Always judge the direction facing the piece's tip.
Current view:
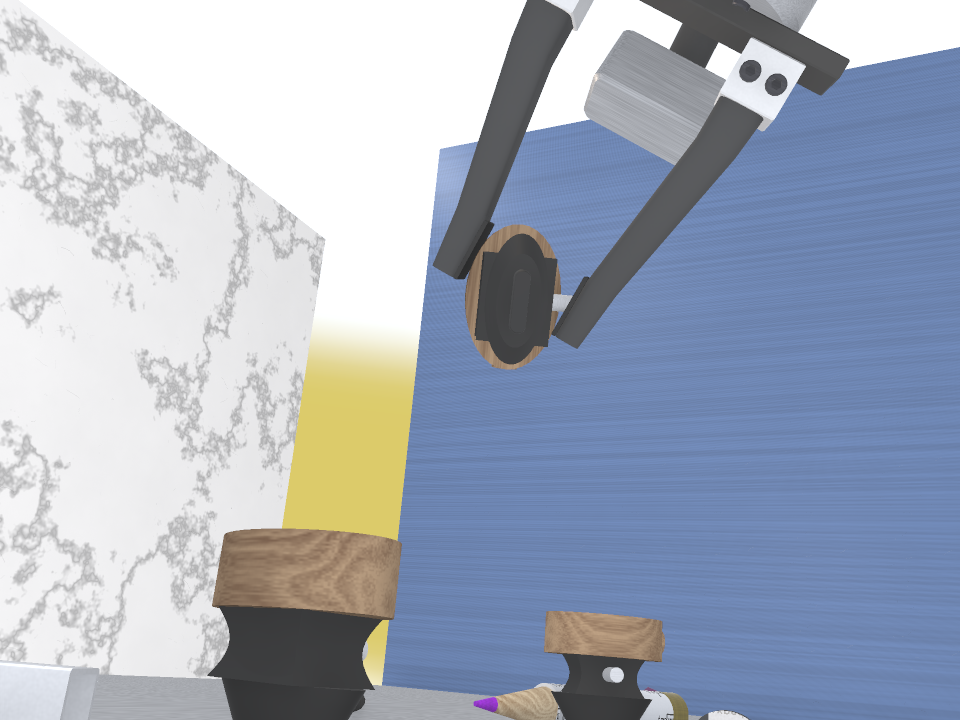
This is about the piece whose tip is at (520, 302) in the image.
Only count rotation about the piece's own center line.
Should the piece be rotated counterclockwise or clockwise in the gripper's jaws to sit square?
Clockwise
